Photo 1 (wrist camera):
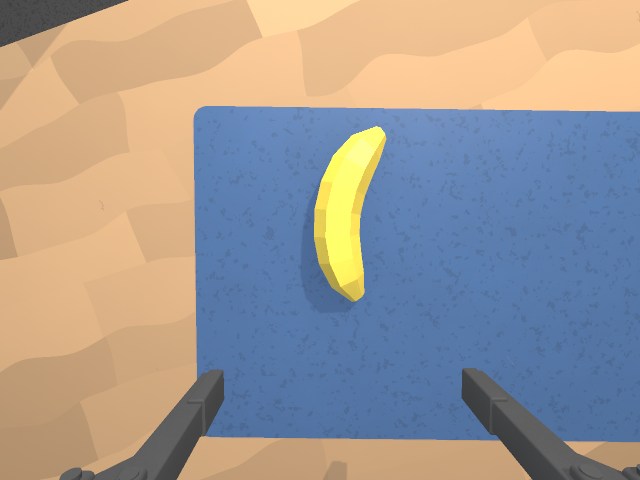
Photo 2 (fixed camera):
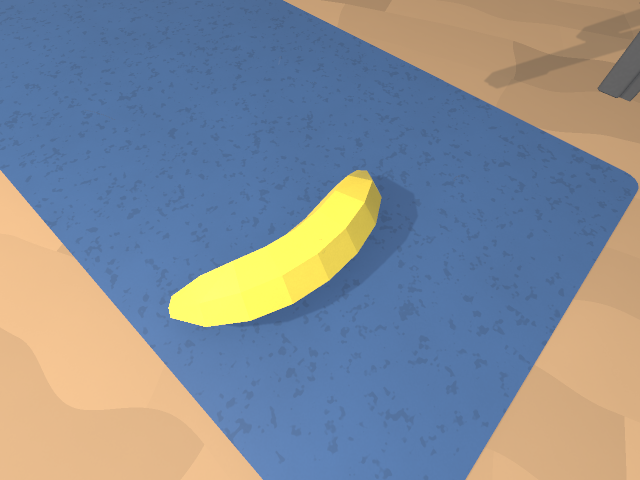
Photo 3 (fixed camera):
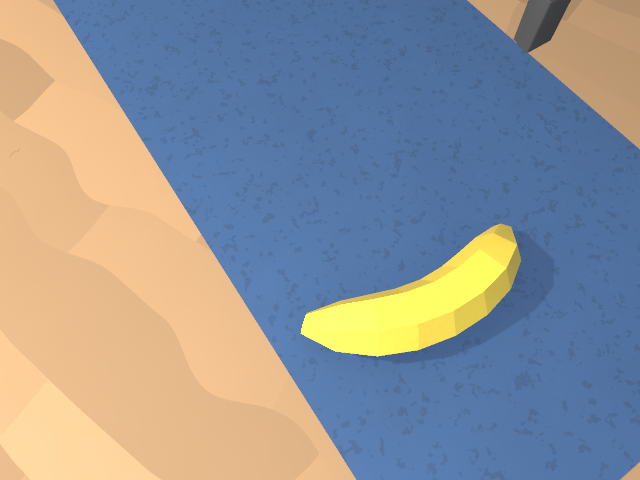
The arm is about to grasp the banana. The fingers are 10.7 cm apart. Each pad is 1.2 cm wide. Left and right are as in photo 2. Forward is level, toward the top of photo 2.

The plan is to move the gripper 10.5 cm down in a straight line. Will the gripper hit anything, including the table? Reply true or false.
true
